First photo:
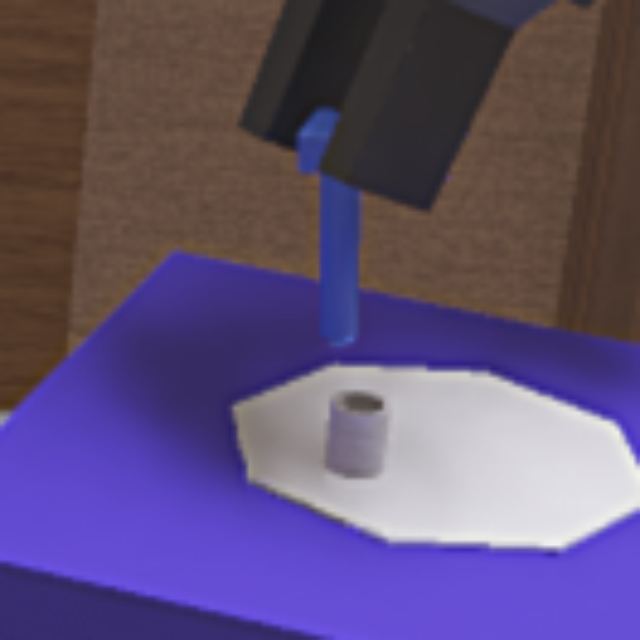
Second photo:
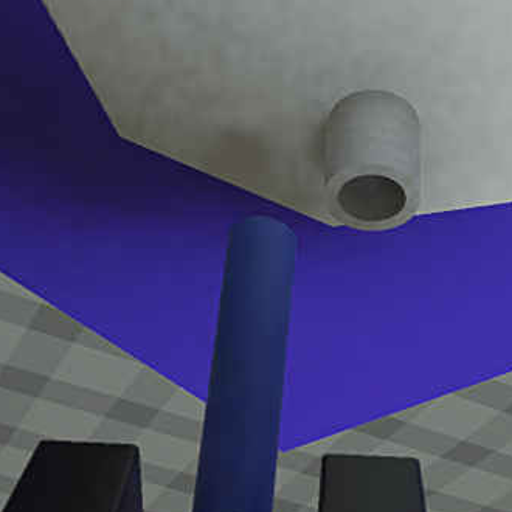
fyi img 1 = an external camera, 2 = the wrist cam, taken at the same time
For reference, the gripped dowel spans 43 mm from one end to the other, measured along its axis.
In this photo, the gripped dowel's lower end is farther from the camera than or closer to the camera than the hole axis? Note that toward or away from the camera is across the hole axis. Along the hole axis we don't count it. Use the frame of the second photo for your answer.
closer
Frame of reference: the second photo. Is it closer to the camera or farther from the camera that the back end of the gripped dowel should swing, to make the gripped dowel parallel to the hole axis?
closer
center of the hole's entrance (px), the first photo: (362, 403)
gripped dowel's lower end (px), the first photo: (338, 338)
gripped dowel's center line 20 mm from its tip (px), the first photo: (339, 240)
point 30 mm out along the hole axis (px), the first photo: (381, 250)
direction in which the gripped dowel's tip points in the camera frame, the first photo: [0.01, 0.91, 0.42]
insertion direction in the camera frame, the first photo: [-0.10, 0.93, 0.36]
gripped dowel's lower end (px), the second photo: (263, 228)
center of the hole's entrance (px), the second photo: (371, 198)
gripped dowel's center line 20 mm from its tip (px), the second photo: (245, 392)
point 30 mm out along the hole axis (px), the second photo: (366, 418)
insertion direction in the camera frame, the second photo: [0.00, -0.77, 0.63]
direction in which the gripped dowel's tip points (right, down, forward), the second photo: [0.02, -0.84, 0.53]
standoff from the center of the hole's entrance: 7.6 mm
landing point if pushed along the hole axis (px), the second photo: (269, 178)
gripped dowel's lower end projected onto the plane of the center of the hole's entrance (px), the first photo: (334, 376)
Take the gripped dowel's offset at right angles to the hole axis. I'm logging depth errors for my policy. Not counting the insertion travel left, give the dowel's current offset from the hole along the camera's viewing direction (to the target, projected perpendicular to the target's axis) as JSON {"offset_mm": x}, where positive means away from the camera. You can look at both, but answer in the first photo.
{"offset_mm": 10.8}
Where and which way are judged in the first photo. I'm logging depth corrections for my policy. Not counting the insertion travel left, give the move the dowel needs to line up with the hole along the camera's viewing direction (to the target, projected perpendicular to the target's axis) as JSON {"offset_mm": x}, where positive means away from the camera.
{"offset_mm": -10.8}
